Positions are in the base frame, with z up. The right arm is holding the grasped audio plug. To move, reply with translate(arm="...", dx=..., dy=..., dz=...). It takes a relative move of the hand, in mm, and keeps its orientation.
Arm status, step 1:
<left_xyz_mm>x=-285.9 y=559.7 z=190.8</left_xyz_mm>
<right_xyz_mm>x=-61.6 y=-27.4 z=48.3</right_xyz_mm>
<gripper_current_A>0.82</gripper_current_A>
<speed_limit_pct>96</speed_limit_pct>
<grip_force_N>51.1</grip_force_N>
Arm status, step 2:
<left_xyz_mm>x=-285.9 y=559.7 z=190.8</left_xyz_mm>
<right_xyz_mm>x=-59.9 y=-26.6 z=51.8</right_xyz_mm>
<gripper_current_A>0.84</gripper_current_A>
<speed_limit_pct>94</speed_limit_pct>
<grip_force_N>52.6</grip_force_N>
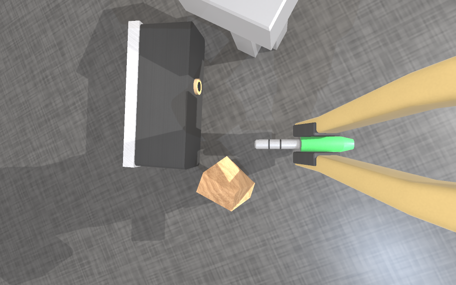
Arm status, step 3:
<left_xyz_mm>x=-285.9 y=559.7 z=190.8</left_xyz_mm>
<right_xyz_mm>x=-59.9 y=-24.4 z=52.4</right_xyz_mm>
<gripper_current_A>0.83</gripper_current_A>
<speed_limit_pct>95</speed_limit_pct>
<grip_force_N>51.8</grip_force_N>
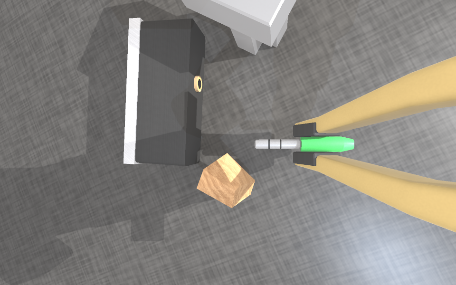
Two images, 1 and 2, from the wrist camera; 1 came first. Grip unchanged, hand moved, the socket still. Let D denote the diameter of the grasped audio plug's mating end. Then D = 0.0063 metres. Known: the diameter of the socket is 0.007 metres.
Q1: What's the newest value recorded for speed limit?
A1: 95%
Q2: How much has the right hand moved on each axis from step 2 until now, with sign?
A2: x=0.0 y=2.2 z=0.6
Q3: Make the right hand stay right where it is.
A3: translate(arm="right", dx=0.0, dy=0.0, dz=0.0)
